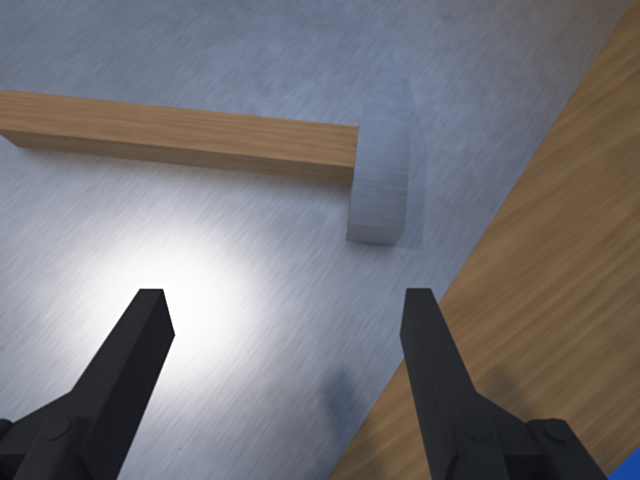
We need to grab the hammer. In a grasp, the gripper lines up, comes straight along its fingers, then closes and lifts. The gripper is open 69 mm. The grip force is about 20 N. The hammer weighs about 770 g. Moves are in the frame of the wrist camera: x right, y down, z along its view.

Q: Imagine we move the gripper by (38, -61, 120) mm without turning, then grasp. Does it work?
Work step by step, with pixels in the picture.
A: Open fingertips: (308, 172) and (426, 172)
Their height above the table: 22 mm
Way in: clear.
The fingers overlap it by 24 mm from their tips.
Width at the pads: 34 mm
Once gripped, the pads press on it head-on.
Weight: about 770 g
Center of mass: (356, 158)
The pads can hold that.
Answer: Yes.

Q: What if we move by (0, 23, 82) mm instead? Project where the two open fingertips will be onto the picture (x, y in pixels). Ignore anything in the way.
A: (230, 331) and (369, 331)
